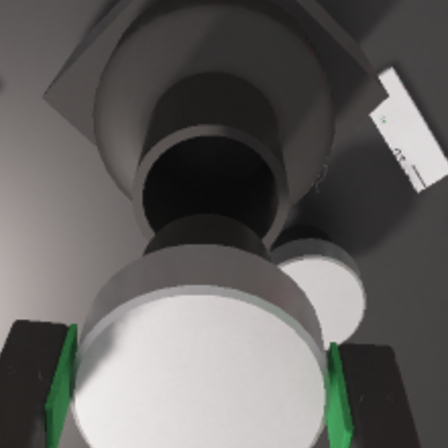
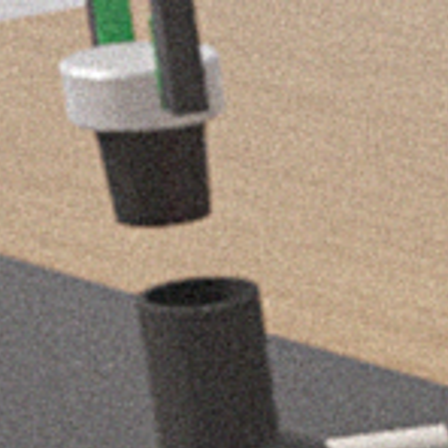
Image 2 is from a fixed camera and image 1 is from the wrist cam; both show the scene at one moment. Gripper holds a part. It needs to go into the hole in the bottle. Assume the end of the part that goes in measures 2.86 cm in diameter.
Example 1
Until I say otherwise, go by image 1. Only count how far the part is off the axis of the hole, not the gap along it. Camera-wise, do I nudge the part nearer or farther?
nearer
